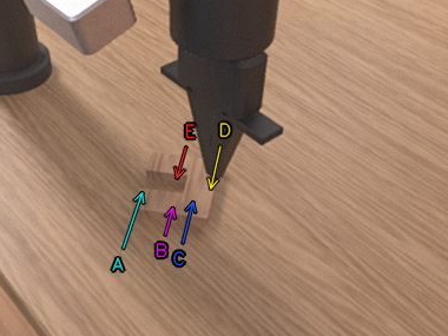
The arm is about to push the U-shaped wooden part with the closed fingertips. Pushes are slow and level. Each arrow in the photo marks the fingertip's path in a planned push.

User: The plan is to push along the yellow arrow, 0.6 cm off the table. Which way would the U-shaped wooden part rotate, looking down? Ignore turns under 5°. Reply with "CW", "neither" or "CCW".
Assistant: CW
